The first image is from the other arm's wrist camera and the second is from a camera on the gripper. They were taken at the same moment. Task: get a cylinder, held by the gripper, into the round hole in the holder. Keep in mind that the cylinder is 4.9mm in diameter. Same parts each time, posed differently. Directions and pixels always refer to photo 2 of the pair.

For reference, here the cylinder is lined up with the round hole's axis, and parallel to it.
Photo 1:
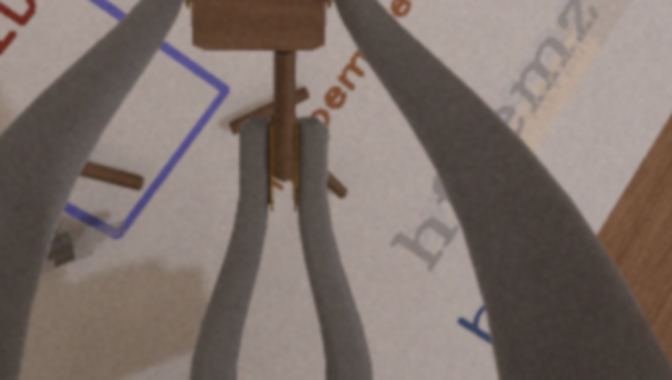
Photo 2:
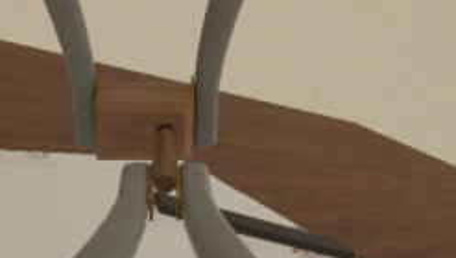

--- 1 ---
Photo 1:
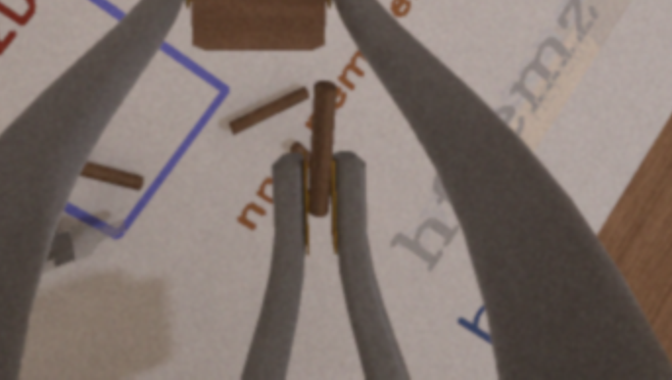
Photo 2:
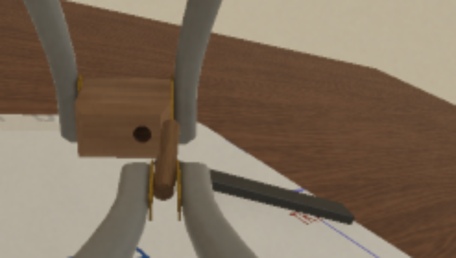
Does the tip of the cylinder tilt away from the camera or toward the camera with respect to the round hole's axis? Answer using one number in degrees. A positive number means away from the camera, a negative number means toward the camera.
-3
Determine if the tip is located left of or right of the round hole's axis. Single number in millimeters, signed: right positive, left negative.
7.4
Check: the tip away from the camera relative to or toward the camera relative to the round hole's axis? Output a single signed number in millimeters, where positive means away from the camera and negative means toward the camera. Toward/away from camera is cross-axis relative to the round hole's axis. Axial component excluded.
-6.8
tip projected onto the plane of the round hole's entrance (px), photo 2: [171, 115]

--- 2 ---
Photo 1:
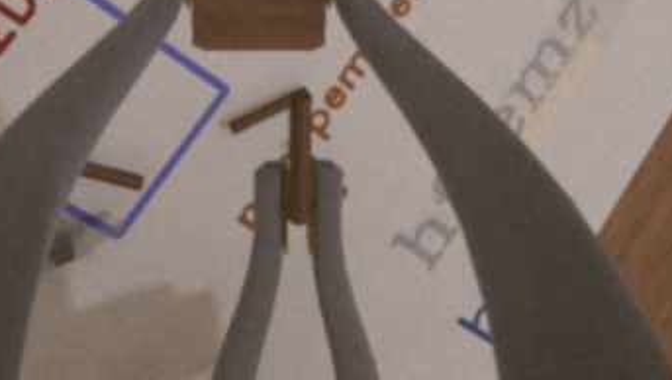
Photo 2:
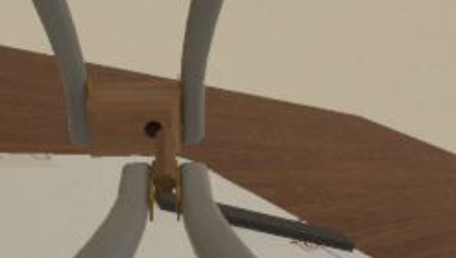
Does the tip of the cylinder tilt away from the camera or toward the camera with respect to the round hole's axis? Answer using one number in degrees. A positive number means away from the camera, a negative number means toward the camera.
0
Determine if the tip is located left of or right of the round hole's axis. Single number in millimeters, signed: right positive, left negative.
3.2
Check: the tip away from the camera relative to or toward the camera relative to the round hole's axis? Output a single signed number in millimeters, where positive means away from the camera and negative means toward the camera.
-2.3
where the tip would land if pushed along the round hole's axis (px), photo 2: [164, 122]

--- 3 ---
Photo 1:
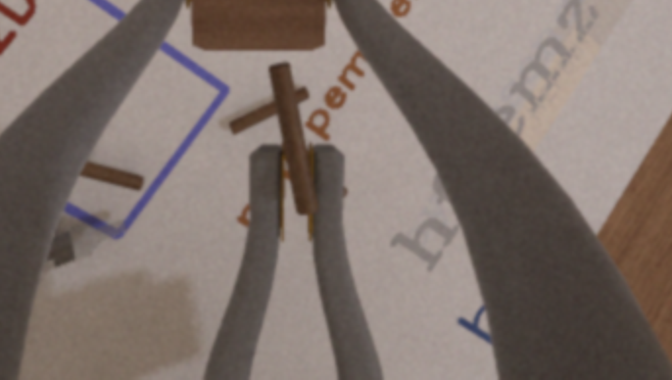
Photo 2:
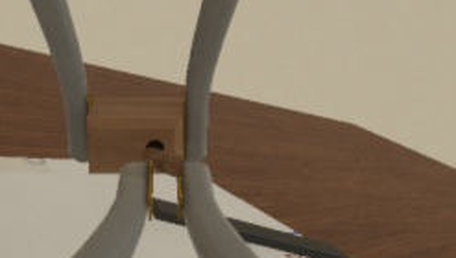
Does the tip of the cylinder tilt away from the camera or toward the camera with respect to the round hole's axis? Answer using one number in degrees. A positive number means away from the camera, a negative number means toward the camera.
18
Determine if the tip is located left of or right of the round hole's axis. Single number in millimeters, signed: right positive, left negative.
-1.3
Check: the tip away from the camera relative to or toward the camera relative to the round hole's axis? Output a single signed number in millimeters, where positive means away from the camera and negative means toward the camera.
0.1
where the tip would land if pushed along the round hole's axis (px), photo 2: [150, 148]
